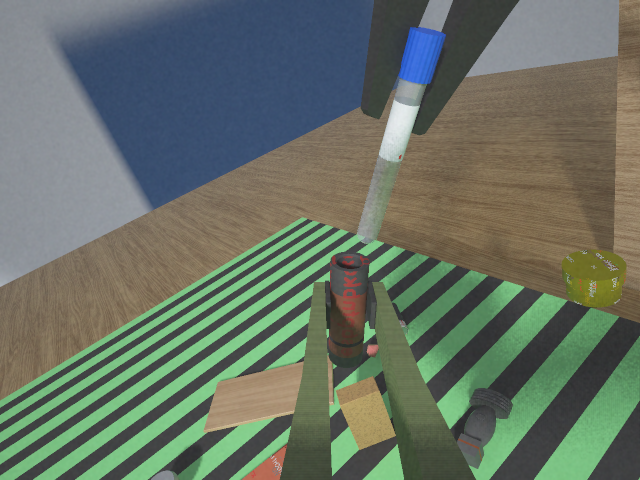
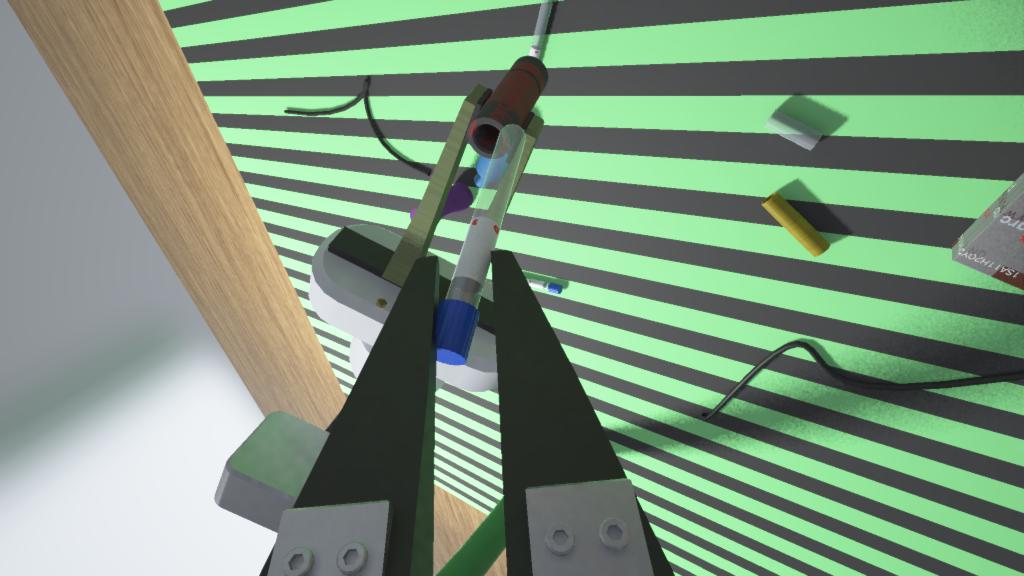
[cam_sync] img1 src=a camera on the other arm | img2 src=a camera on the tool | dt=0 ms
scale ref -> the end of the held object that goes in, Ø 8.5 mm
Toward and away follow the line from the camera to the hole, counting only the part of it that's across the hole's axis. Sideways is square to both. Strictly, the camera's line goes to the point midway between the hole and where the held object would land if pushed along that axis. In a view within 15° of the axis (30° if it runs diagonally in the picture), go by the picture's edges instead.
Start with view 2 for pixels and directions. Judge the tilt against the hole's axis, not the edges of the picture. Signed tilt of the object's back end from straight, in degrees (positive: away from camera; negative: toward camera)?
+9°

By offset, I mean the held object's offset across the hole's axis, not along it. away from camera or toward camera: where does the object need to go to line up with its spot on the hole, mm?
away from camera, 11 mm

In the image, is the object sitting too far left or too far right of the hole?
Right

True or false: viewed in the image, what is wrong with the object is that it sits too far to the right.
True

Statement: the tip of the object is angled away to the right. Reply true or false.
false

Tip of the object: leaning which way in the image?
Left
